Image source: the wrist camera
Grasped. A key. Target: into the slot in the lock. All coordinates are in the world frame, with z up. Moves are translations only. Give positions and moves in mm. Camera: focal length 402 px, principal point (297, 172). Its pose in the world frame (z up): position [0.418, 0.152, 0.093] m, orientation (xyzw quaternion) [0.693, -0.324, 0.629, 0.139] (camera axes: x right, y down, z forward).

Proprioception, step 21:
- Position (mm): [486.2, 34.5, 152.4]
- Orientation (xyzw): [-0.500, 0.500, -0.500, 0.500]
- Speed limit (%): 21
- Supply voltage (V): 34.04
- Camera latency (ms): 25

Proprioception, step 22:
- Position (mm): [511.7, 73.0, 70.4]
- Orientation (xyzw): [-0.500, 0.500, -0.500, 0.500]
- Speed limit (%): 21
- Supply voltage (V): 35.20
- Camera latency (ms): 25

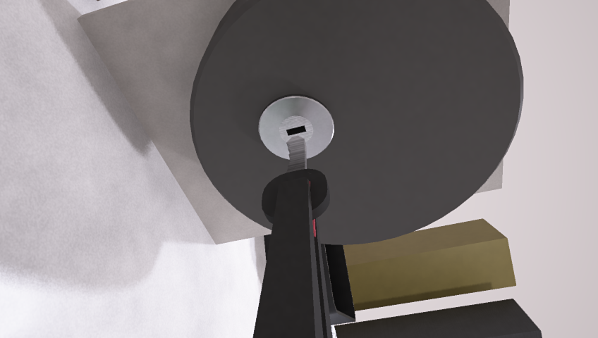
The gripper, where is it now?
[511.7, 73.0, 70.4]

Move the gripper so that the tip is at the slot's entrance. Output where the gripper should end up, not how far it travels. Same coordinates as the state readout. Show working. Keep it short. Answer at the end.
Now at [511.7, 73.0, 70.4]
Move by [5.7, 0.0, 0.0]
x: 511.7 + 5.7 = 517.4
y: 73.0 + 0.0 = 73.0
z: 70.4 + 0.0 = 70.4
Final answer: [517.4, 73.0, 70.4]

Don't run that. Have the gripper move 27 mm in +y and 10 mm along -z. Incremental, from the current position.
[0.0, 27.0, -10.0]
